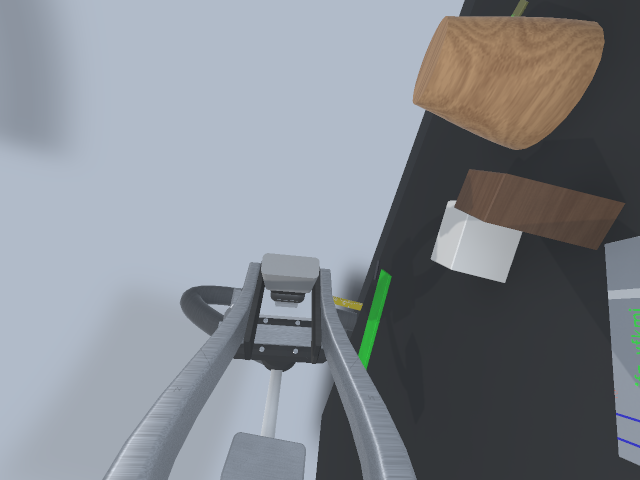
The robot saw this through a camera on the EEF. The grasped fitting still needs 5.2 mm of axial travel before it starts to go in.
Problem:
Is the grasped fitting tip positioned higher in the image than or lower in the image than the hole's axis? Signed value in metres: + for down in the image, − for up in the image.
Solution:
0.0001

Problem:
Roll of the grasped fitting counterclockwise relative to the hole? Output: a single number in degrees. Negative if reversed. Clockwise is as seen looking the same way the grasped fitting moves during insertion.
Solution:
0
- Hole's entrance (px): (287, 296)
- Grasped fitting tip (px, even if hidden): (287, 295)
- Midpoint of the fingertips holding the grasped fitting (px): (290, 272)
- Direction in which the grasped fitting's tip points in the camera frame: [-0.13, 0.38, 0.91]
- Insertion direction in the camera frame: [-0.13, 0.39, 0.91]
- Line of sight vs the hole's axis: 11 deg
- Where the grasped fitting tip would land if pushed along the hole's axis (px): (287, 297)
